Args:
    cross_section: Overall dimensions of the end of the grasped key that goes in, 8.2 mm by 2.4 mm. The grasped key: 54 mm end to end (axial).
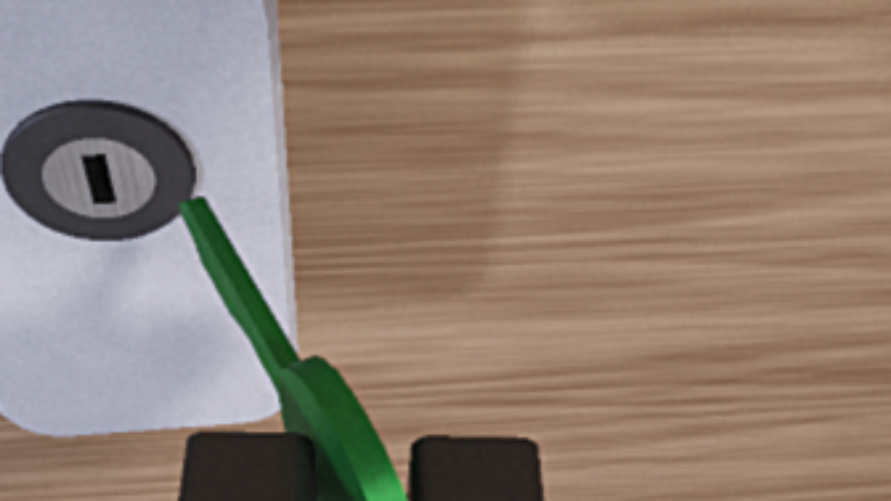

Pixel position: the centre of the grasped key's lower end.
(189, 206)
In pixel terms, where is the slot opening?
(99, 179)
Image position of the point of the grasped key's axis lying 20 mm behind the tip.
(256, 324)
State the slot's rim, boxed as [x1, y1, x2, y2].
[80, 153, 117, 204]
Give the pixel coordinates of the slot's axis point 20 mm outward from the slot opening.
(89, 298)
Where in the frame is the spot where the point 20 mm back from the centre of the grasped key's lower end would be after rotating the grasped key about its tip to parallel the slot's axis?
(188, 338)
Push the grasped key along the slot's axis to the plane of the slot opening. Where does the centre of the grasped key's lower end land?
(189, 146)
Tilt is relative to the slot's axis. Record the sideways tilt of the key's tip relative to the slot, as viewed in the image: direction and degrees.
Left, 22°
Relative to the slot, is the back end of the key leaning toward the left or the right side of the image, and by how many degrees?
Toward the right side, 22 degrees
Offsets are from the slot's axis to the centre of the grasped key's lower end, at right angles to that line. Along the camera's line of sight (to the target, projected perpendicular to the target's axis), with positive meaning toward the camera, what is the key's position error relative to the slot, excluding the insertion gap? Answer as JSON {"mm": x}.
{"mm": 6.8}
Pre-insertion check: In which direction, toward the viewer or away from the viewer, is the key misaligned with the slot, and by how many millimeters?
Toward the viewer, 6.8 mm
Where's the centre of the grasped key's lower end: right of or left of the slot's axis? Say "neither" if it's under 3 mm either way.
right
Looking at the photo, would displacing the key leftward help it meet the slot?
Yes
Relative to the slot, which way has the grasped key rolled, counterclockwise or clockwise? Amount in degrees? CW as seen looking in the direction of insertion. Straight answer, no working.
0°
